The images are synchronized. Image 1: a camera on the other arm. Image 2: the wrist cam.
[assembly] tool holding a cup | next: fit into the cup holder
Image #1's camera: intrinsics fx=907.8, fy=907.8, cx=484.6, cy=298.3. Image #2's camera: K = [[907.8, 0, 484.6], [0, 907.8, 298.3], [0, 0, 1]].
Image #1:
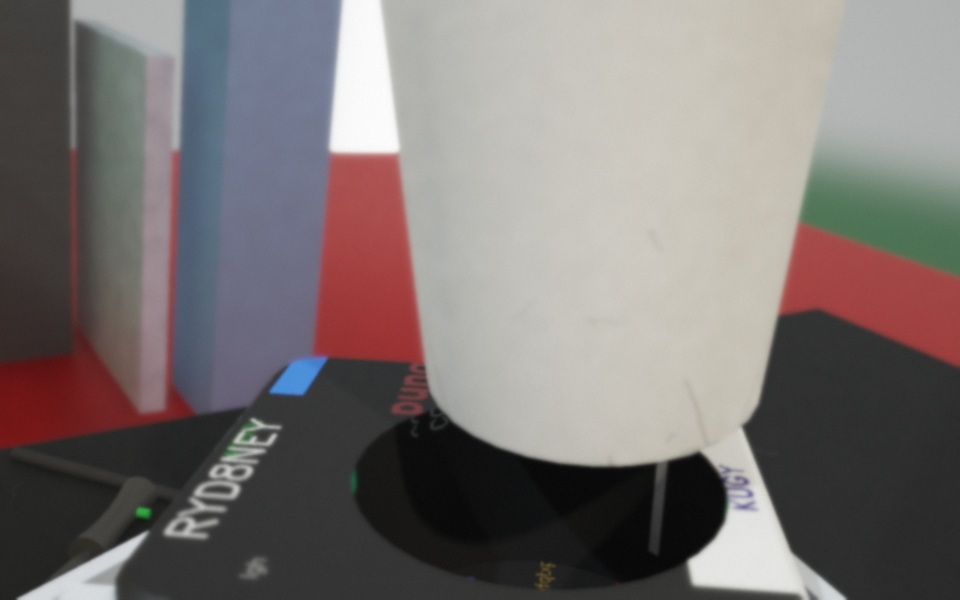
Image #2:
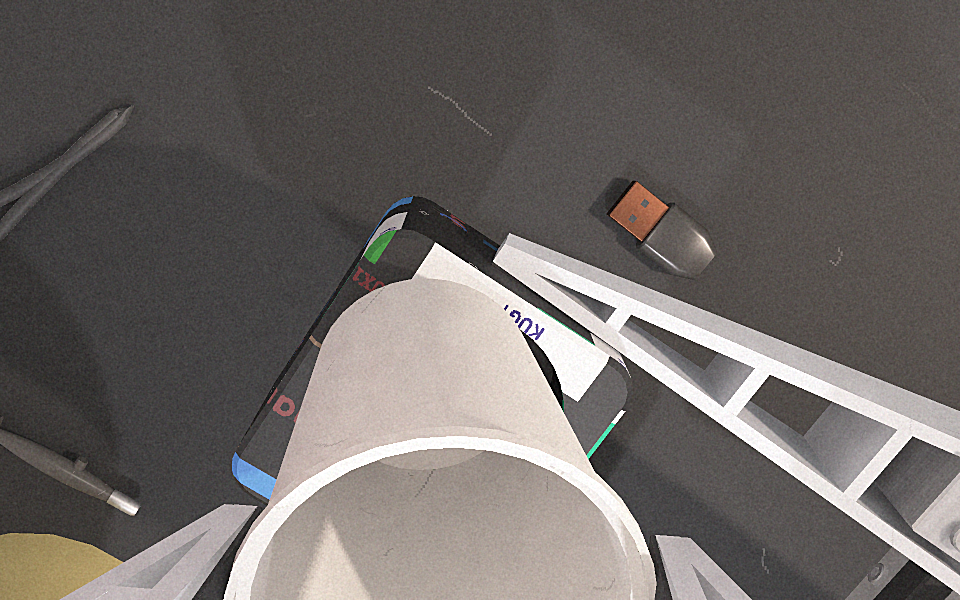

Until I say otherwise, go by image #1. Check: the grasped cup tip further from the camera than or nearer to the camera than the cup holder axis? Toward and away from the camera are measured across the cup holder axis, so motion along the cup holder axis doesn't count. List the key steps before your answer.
Image #1: tip at (590,368), cup holder at (538,475)
Image #2: tip at (424,379), cup holder at (457,412)
Let g be the gap along the axis, d the offset away from image #1's camera, and s the offset to the right in image #1
s ≈ 4.8 mm
In image #1 it looks 12.0 mm out along the axis: 0.87 g + 0.49 d - 0.01 s = 12.0
In image #2 it looks -5.8 mm across the axis (right is positive): -0.85 d + 0.53 s = -5.8
Solving: g = 8.3 mm, d = 9.8 mm
Answer: further
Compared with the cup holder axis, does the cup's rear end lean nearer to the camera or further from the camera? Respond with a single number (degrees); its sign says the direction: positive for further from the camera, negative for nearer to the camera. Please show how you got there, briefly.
If it were straight, the cup would be seen about 67° from end-on
It's seen about 60° from end-on
Its rear end leans 67 - 60 = 7° nearer to the camera, so its tip points further from the camera
Answer: -7
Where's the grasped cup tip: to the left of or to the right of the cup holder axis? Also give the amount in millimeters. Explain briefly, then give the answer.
Tip at (590,368), cup holder at (538,475)
Gap along the axis ≈ 8.3 mm
Pushed straight in, it lands at (586,435)
Its miss has a component of 44.6 px to the right
Scale that way ≈ 9.21 px/mm
Offset = 44.6 / 9.21 = 4.8 mm
Answer: right, 4.8 mm
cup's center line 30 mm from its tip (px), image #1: (601,98)
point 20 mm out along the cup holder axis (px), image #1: (548,292)
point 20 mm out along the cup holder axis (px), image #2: (455,462)
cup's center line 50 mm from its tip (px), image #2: (440,570)
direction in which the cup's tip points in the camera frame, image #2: [-0.10, -0.37, 0.92]
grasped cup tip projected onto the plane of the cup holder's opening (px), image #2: (427,362)
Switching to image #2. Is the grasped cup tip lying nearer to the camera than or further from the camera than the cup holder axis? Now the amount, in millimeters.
nearer, 9.1 mm
